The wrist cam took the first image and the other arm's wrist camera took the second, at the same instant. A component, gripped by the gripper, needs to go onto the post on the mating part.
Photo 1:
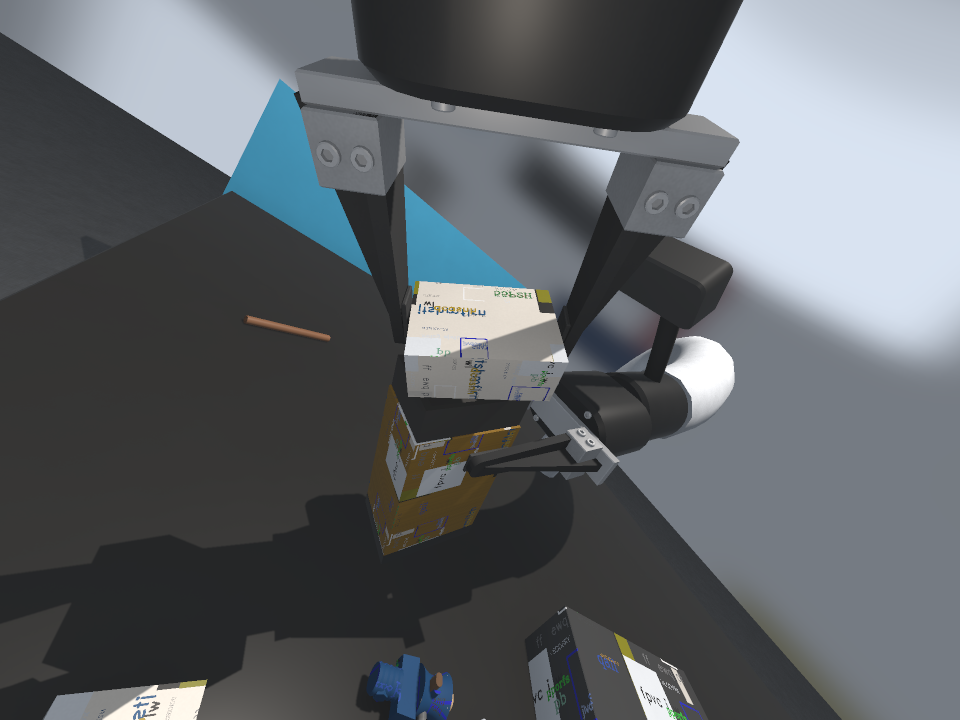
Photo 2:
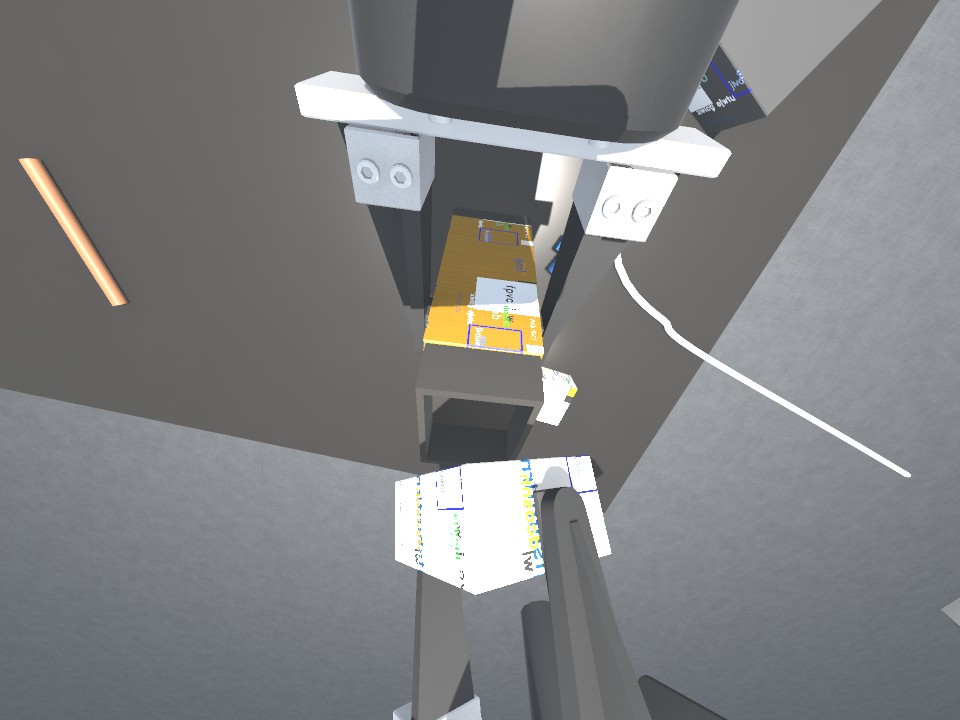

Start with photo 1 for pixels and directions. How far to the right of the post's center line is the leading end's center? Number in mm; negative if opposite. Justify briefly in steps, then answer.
Leading end at (478, 360), post at (465, 376)
Gap along the axis ≈ 12.5 mm
Pushed straight on, it lands at (471, 381)
Its miss has a component of 6.4 px to the right
Scale that way ≈ 2.03 px/mm
Offset = 6.4 / 2.03 = 3.2 mm
Answer: 3.2
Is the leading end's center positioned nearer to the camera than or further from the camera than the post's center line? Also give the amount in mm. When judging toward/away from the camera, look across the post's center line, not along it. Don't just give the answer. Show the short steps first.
Photo 1: leading end at (478, 360), post at (465, 376)
Photo 2: leading end at (480, 469), post at (472, 437)
Let g be the gap along the axis, d the offset away from photo 1's camera, and s the offset to the right in photo 1
s ≈ 3.1 mm
In photo 1 it looks 9.1 mm out along the axis: 0.84 g + 0.55 d - 0.01 s = 9.1
In photo 2 it looks 10.8 mm out along the axis: 0.89 g - 0.3 d - 0.34 s = 10.8
Solving: g = 12.5 mm, d = -2.5 mm
Answer: Nearer, 2.5 mm
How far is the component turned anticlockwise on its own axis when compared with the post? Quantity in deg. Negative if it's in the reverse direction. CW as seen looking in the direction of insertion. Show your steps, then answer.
Across its leading end, its midline runs from (413, 357) to (541, 363)
Matched to the post, that would run from (416, 378) to (532, 345)
So it's rolled about 23° clockwise
Answer: -23
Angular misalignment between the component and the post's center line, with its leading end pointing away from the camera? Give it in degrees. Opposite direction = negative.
20
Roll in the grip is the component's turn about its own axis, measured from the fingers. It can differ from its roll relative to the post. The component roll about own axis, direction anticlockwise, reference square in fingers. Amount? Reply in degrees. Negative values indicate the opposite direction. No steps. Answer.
6
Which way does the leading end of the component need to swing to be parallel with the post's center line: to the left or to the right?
Left
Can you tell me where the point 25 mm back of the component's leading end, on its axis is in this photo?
(485, 321)
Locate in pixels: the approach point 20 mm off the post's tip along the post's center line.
(477, 342)
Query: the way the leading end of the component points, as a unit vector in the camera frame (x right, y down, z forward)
[-0.11, 0.65, 0.75]
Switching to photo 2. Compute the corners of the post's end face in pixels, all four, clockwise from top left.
(415, 387), (544, 401), (510, 470), (420, 462)
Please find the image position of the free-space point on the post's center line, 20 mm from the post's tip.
(467, 491)
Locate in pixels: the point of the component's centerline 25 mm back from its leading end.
(488, 551)
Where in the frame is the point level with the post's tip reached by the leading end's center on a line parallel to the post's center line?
(482, 437)
